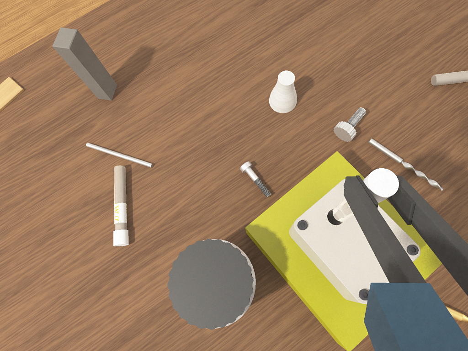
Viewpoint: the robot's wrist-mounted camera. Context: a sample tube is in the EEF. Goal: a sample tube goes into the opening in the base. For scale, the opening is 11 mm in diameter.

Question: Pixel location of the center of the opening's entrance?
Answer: (335, 216)
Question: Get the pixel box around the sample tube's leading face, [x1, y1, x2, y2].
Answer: [333, 206, 348, 221]
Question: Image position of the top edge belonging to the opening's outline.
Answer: (334, 208)
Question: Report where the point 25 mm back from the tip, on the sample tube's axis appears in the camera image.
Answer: (351, 205)
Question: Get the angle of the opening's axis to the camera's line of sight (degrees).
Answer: 17
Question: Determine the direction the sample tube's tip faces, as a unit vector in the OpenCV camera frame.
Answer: [0.07, 0.29, 0.95]
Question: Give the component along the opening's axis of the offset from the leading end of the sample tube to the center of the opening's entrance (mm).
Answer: 13.6
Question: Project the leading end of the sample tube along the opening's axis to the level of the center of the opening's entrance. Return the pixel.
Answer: (335, 217)
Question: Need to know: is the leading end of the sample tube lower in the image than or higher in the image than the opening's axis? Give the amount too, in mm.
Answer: 0.3 mm lower
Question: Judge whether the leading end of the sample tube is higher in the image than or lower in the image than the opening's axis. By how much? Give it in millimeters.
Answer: 0.3 mm lower
